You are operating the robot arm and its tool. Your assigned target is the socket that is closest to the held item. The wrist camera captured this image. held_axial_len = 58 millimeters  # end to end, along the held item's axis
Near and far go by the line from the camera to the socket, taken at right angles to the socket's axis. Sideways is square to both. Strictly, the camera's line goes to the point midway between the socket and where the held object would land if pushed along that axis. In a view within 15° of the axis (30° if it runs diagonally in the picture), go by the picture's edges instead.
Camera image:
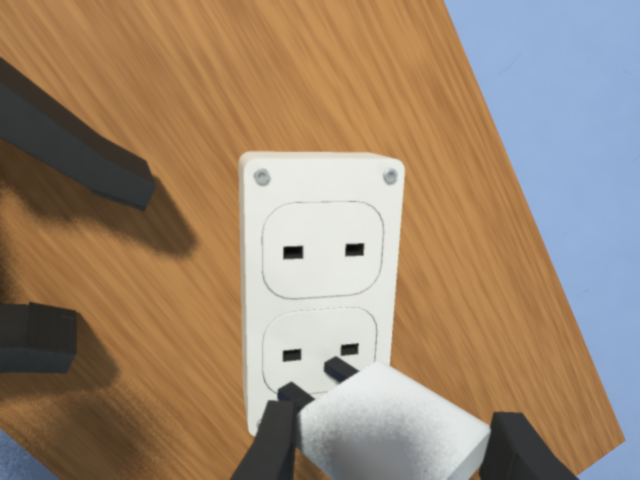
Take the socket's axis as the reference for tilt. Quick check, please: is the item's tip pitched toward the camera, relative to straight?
Yes
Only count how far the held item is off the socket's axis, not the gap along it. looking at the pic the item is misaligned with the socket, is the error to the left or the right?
to the left
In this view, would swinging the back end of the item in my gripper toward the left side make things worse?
No
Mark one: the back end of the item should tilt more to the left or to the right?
left
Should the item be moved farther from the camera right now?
No
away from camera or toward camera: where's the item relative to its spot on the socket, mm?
away from camera, 1 mm
